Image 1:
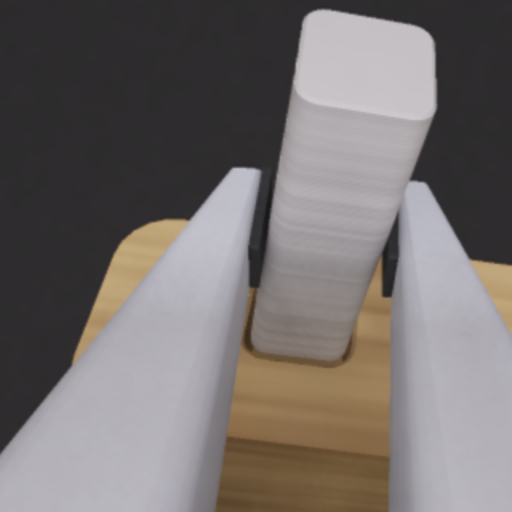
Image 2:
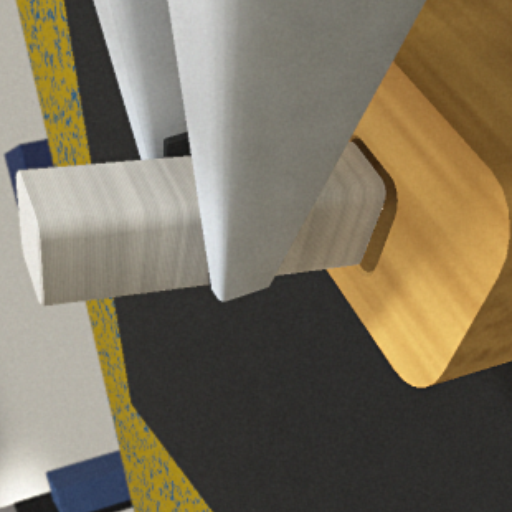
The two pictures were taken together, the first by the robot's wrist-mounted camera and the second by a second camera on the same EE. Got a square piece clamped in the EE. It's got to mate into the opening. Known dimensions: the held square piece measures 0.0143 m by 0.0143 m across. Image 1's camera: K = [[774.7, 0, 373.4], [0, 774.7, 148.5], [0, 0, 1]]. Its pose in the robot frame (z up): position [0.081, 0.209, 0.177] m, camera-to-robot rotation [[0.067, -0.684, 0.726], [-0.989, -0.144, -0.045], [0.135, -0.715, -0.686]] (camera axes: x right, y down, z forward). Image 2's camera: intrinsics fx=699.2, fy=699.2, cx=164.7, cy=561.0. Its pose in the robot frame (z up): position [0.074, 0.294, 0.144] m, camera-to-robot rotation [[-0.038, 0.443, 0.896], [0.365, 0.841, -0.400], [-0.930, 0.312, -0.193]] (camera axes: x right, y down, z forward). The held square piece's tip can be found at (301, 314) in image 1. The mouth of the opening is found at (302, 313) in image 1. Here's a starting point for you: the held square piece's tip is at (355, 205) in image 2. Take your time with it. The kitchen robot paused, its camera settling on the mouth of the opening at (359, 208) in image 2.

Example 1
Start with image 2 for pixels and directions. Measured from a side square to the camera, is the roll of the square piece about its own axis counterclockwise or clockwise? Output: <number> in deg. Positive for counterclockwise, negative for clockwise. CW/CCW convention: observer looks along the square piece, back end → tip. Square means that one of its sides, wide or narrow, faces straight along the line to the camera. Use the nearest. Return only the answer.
-35.6
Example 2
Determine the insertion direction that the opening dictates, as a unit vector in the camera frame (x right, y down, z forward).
[0.93, -0.31, 0.19]
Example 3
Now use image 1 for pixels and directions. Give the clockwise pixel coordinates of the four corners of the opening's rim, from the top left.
(259, 264), (358, 278), (349, 367), (239, 352)
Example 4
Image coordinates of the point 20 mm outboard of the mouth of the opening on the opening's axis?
(312, 230)
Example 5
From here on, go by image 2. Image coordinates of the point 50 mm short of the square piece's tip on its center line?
(51, 238)
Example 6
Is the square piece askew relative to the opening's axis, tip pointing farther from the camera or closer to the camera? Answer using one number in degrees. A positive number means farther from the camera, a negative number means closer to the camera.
0.1
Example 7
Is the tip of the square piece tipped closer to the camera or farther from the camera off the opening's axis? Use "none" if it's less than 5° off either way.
none
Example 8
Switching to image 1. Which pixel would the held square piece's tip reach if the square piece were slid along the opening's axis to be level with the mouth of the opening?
(300, 318)
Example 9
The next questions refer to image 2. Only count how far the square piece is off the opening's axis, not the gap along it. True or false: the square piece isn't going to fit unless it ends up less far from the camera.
False
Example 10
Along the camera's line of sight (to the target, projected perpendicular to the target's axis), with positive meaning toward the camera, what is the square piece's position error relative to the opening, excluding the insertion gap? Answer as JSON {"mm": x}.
{"mm": 1}
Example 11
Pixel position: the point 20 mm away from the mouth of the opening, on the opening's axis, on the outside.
(248, 235)
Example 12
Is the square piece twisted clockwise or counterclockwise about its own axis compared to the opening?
Counterclockwise
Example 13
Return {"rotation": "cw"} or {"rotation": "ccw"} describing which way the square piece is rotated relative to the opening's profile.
{"rotation": "ccw"}
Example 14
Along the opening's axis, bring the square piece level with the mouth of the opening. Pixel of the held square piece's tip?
(360, 203)
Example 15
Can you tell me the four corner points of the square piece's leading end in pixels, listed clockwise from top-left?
(350, 135), (391, 188), (359, 271), (324, 218)
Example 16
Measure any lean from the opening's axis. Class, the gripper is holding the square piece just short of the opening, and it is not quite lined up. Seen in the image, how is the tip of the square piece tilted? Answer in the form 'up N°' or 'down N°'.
down 6.0°
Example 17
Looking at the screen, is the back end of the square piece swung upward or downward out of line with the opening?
upward
